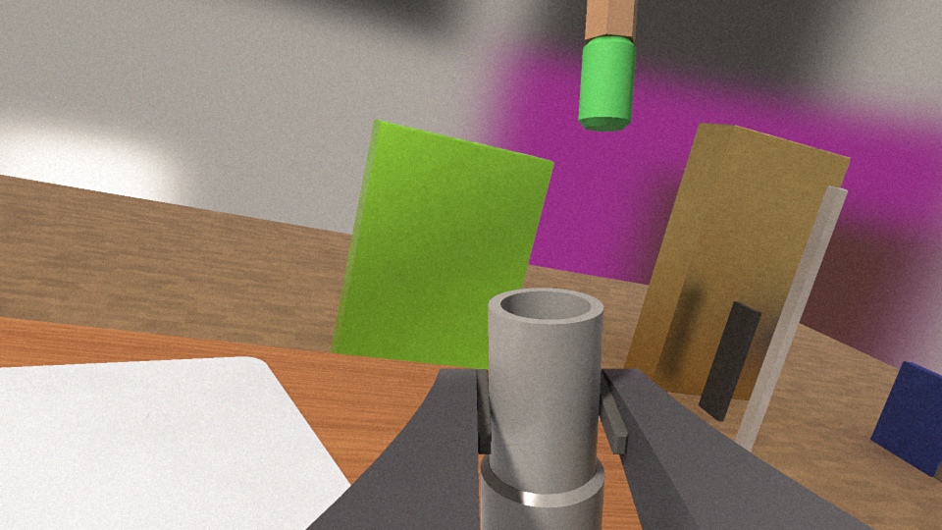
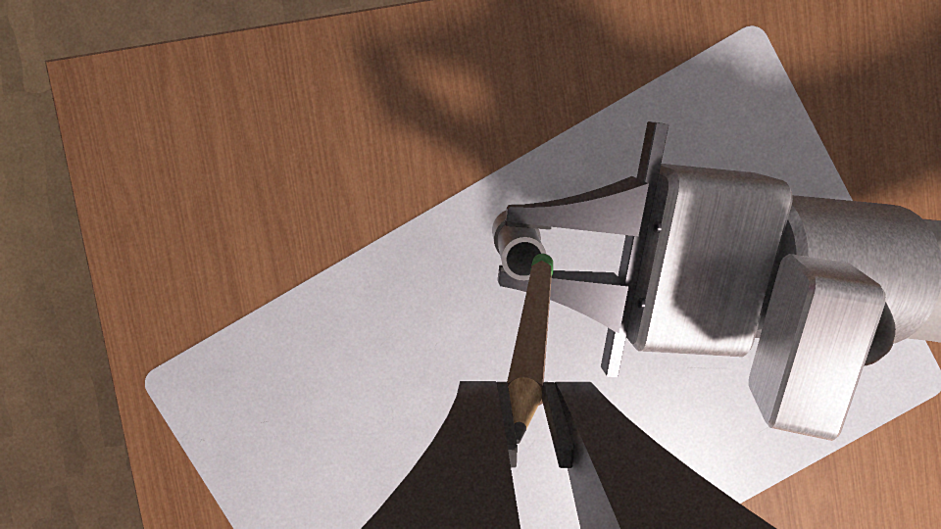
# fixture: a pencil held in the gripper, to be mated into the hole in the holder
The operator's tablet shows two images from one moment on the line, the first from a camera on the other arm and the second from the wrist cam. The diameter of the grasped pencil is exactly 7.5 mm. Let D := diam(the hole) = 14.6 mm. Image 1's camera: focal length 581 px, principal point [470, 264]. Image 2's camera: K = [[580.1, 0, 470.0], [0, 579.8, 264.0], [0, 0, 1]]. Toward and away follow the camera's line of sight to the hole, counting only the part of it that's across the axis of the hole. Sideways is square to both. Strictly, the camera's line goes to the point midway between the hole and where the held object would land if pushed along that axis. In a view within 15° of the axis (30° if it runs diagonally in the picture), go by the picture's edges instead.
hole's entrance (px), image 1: [545, 304]
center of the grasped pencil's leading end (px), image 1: [604, 128]
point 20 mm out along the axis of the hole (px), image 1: [548, 180]
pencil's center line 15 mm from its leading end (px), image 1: [611, 22]
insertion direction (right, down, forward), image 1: [0.01, 0.97, 0.25]
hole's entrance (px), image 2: [524, 259]
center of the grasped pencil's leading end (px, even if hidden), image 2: [542, 263]
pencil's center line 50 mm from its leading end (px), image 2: [537, 304]
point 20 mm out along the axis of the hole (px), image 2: [529, 275]
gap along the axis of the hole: 27.7 mm
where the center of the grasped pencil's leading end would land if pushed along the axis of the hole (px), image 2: [533, 241]
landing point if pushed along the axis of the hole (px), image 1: [596, 309]

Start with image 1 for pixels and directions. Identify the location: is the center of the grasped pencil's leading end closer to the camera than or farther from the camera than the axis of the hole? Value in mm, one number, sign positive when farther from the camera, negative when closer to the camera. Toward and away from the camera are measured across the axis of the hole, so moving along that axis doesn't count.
-1.5

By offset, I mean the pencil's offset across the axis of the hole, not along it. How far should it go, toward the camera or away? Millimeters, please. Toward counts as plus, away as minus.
-1.5 mm

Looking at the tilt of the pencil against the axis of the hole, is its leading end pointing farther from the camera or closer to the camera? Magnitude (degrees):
closer, 11°

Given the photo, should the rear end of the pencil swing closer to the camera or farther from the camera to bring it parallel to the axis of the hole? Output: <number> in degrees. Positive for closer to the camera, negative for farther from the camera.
+11

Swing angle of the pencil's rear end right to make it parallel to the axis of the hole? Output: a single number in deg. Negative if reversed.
-2

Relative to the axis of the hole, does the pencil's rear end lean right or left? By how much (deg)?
right, 2°

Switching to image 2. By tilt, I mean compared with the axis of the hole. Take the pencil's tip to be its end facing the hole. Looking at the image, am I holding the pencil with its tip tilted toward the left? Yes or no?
No

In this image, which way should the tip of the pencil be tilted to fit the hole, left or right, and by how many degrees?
Left, 7 degrees
